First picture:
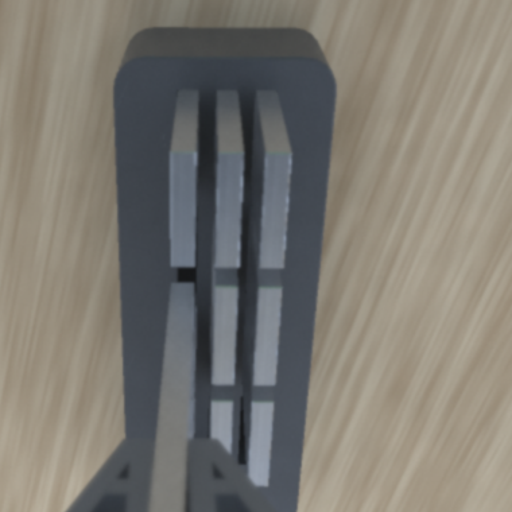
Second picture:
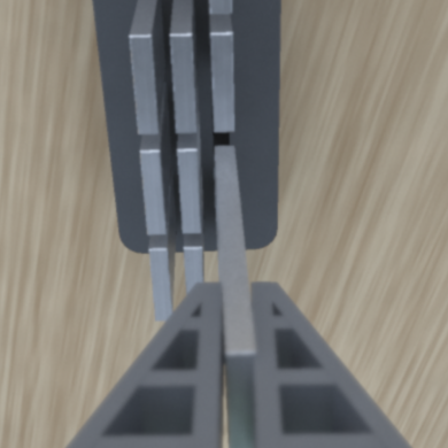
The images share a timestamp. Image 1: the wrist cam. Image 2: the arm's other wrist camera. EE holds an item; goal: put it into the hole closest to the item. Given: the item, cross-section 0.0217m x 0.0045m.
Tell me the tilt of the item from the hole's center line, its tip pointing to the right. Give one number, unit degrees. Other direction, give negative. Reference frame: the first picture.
0
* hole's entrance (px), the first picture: (187, 250)
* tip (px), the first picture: (182, 332)
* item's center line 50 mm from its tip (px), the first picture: (172, 482)
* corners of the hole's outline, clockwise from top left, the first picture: (177, 205), (197, 205), (196, 292), (177, 292)
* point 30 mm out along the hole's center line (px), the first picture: (183, 305)
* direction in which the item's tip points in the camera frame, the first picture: [0.04, -0.55, 0.84]
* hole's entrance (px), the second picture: (220, 118)
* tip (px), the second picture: (225, 188)
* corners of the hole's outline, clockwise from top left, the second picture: (210, 80), (228, 80), (230, 155), (213, 155)
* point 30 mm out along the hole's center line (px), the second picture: (224, 165)
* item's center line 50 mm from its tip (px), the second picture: (235, 316)
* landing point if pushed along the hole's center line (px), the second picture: (220, 118)
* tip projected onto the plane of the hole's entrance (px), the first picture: (187, 250)
